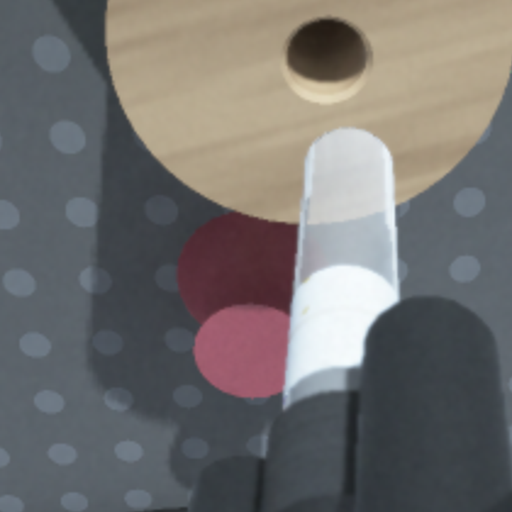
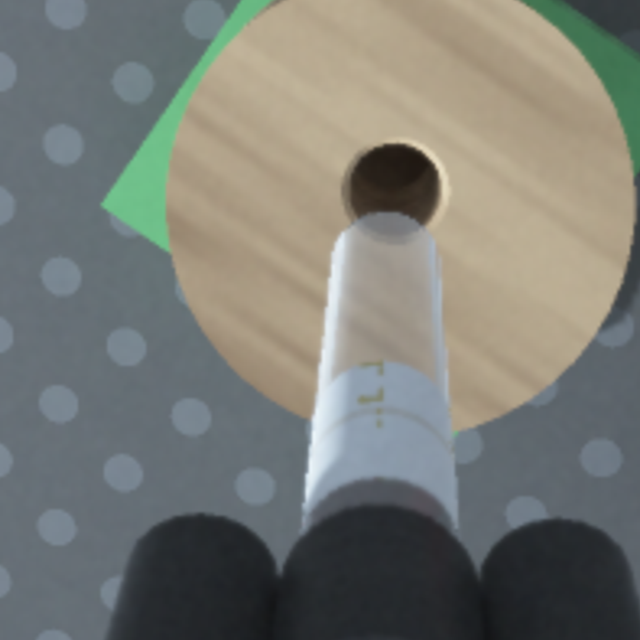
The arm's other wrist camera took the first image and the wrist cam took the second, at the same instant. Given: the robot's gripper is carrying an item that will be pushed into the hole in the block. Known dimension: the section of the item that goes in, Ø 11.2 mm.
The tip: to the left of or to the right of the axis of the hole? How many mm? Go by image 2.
left, 1 mm

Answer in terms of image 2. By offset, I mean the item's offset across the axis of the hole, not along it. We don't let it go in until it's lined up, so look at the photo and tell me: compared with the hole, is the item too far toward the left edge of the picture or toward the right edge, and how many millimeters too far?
Toward the left edge, 1 mm

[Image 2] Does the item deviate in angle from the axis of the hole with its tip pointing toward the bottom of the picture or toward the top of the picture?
up

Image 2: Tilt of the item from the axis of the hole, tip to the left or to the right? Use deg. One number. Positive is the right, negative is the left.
1

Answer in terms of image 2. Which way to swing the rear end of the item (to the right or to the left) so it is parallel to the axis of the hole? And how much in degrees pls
right, 1°
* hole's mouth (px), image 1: x=327, y=61
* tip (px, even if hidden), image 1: x=348, y=166
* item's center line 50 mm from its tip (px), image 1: x=343, y=424
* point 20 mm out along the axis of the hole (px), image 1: x=339, y=137
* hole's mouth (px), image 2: x=395, y=191
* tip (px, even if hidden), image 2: x=386, y=258
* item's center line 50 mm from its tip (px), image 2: x=379, y=564
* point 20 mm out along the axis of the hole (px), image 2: x=398, y=230
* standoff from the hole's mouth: 29 mm
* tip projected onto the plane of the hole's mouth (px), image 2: x=383, y=196
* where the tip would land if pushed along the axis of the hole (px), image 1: x=329, y=51

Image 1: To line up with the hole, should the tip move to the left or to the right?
left

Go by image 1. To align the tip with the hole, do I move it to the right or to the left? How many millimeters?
left, 1 mm
